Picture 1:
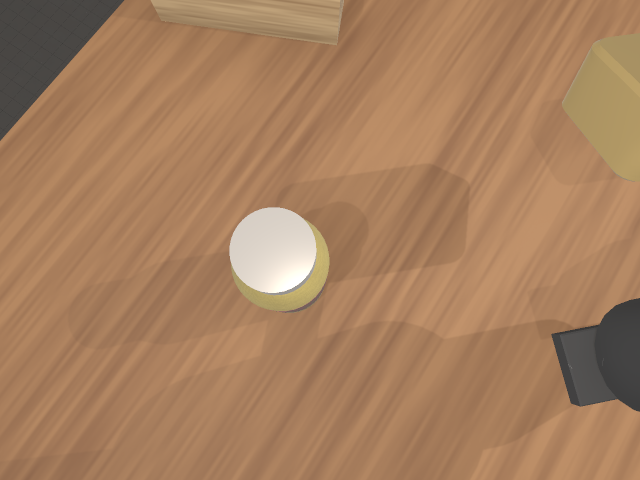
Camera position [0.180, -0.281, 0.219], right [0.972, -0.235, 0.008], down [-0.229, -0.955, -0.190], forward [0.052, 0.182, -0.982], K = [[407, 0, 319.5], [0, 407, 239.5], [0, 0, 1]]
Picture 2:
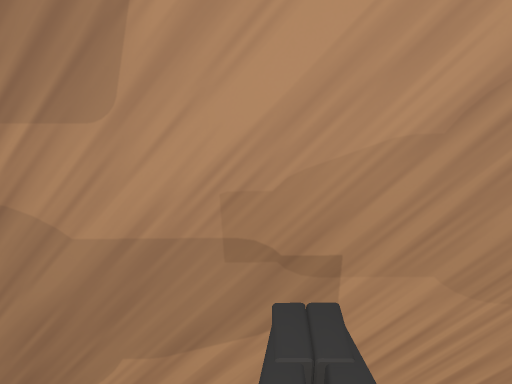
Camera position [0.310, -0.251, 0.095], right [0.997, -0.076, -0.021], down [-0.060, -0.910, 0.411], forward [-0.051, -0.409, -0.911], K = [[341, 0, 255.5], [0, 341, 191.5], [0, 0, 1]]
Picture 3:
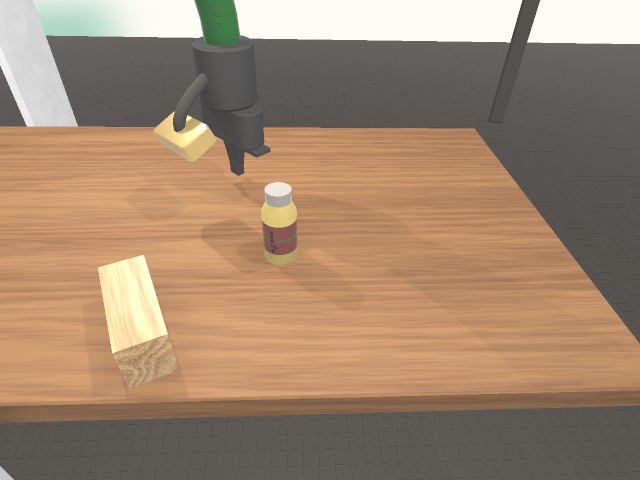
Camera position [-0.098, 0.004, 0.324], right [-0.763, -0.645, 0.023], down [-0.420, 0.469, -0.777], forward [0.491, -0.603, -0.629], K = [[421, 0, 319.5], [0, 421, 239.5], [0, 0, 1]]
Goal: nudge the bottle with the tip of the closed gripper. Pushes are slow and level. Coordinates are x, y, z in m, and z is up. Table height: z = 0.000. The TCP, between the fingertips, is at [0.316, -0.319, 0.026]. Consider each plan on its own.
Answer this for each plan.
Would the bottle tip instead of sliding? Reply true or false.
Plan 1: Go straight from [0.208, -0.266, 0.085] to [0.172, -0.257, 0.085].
true
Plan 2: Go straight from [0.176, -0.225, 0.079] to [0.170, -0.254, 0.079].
true
